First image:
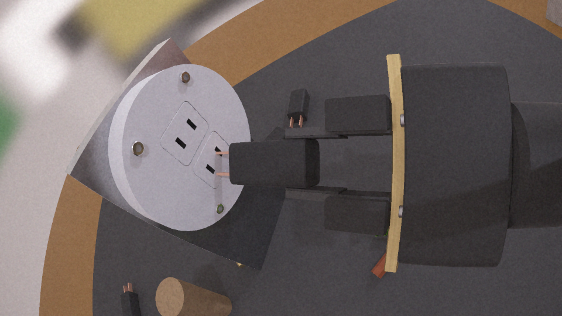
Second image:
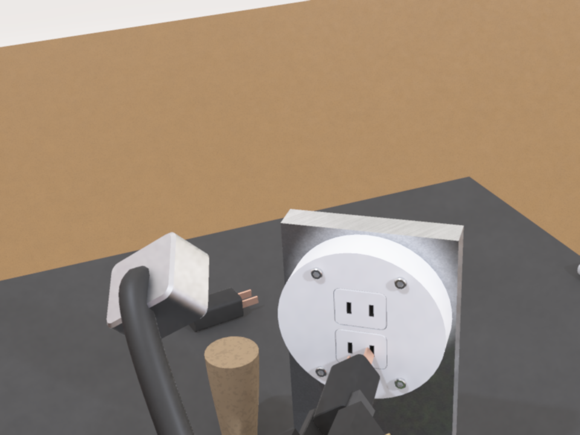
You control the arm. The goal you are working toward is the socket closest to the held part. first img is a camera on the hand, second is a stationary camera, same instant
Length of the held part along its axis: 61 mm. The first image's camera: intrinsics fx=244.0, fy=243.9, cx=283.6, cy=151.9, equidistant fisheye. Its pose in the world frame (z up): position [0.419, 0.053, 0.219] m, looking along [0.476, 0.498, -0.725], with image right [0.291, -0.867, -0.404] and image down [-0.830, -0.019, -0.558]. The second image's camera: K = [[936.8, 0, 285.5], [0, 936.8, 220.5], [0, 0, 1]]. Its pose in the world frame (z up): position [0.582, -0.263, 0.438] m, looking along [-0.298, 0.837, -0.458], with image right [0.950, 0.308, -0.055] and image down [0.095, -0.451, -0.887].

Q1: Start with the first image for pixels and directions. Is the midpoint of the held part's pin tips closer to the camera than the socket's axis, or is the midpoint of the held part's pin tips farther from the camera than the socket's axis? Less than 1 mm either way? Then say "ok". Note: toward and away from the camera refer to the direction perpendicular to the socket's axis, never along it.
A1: farther
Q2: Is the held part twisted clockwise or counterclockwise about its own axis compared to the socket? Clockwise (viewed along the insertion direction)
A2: counterclockwise
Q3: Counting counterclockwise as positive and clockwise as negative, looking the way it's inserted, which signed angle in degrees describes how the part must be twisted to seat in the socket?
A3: -34°
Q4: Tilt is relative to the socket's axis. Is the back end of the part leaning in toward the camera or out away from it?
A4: away
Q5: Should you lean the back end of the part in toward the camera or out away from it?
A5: toward
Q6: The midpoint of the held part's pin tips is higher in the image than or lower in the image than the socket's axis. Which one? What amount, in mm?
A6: lower, 1.8 mm
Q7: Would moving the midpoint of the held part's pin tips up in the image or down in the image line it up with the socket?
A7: up
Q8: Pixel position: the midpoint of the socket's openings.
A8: (214, 160)
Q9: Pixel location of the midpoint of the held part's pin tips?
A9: (219, 163)
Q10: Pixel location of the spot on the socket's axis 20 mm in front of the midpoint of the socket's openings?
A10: (239, 161)
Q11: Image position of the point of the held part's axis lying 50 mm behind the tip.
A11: (292, 162)
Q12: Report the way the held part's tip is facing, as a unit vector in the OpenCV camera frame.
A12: [-0.88, 0.03, 0.47]
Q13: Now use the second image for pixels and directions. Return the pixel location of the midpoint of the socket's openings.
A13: (360, 349)
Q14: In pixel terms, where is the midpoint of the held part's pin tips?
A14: (361, 355)
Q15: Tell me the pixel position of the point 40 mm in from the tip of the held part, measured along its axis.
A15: (347, 399)
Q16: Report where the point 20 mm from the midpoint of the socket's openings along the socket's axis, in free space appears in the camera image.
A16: (352, 370)
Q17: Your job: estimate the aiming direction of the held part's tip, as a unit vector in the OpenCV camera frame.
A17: [0.25, -0.46, 0.85]
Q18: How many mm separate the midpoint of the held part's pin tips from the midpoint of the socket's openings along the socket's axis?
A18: 0.6 mm
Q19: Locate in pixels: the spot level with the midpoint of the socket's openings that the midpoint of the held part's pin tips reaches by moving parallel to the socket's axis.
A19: (361, 354)
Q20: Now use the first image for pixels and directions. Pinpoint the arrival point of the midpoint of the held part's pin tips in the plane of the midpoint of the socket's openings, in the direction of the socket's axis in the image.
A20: (218, 163)
